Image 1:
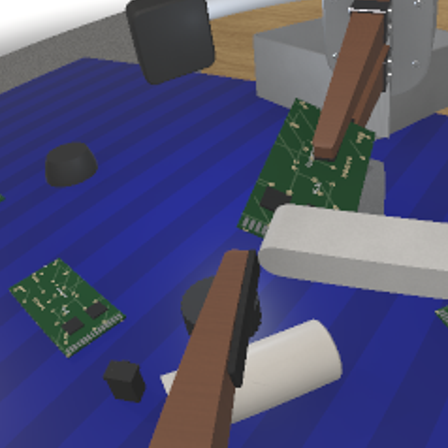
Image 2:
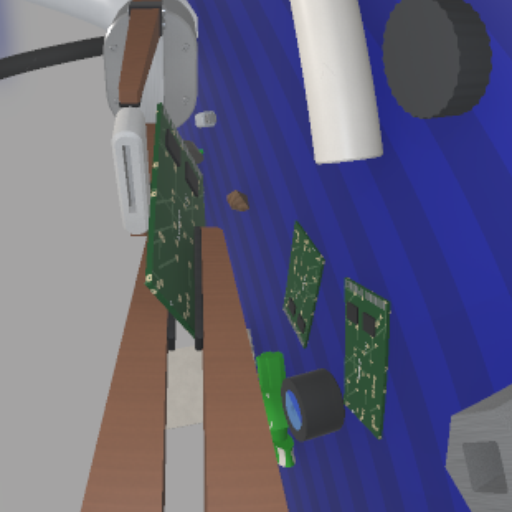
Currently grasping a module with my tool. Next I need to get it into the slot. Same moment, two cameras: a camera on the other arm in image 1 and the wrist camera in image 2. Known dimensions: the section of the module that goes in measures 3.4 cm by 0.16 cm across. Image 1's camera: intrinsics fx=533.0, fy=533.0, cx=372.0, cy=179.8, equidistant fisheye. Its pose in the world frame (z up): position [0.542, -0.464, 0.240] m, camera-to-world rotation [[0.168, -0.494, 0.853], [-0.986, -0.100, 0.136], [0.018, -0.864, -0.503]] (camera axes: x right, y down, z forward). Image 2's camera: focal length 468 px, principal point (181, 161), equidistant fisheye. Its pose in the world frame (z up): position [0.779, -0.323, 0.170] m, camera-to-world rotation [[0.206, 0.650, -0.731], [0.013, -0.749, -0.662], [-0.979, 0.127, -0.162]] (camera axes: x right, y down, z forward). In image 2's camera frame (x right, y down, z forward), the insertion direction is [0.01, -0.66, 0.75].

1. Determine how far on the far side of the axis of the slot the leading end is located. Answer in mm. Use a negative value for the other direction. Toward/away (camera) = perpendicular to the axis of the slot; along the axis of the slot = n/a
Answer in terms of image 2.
-24.4
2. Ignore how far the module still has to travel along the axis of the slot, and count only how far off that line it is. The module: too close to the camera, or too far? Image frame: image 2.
Too close
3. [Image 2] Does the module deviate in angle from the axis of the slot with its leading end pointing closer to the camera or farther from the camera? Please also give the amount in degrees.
Farther, 1°
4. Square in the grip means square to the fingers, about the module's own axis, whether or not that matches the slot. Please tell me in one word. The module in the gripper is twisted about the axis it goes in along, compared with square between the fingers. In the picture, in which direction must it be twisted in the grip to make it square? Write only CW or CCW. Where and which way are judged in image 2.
CW
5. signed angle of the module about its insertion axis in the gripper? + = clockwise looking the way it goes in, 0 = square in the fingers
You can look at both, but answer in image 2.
-24°
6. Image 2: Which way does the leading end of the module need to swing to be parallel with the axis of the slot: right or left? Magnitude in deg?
0°
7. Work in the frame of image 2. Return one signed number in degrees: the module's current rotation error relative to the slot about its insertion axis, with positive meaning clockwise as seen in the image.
-24
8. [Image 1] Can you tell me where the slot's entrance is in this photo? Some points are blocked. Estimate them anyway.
(361, 223)
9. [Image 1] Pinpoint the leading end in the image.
(289, 248)
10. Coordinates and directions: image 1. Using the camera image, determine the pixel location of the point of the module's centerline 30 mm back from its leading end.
(312, 181)
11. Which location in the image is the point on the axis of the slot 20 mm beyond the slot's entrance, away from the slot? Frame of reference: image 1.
(374, 172)
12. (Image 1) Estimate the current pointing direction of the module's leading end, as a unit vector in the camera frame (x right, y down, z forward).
[-0.15, 0.66, -0.73]
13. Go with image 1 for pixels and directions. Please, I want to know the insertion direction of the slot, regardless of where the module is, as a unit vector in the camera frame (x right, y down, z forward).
[-0.17, 0.66, -0.73]
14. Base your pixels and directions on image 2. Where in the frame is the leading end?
(181, 141)
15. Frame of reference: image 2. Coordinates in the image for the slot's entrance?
(129, 181)
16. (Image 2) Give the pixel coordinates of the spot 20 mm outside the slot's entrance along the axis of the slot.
(125, 221)
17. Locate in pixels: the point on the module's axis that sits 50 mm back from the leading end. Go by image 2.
(181, 262)
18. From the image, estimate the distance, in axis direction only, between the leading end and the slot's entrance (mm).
4.2 mm
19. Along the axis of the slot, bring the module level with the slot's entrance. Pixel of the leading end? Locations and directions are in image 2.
(181, 134)
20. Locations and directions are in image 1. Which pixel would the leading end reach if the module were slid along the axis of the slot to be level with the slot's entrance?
(285, 259)
